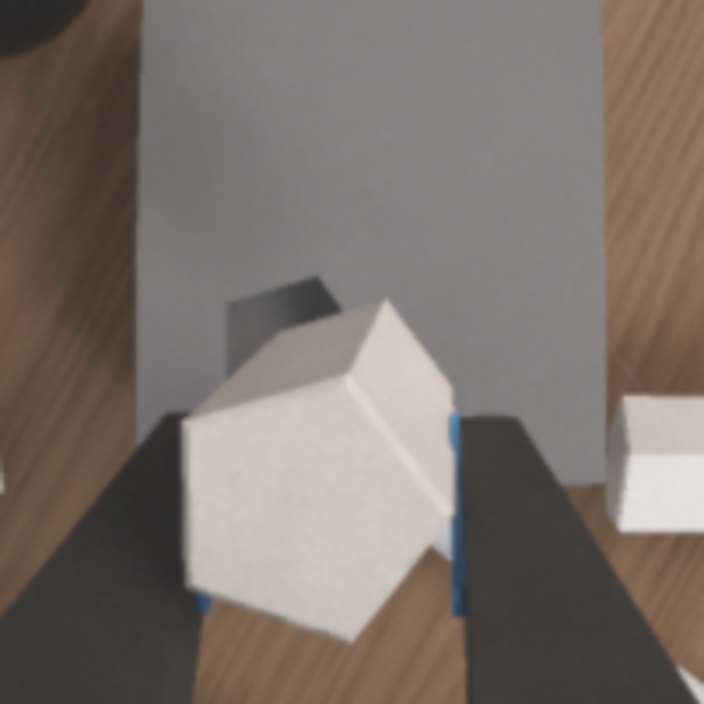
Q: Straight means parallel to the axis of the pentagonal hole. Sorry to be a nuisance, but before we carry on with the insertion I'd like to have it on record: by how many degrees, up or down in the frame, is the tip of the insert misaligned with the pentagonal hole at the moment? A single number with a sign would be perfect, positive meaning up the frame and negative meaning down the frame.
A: +3°
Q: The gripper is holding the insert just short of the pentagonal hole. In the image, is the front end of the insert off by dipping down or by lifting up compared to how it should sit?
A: up
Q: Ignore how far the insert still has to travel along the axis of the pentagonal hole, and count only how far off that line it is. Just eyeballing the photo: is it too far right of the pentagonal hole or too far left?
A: It's too far right.
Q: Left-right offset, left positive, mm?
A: -11 mm
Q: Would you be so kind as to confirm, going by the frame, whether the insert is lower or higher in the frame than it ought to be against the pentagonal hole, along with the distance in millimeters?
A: Lower, 2 mm
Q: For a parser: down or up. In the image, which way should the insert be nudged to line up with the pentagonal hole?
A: up
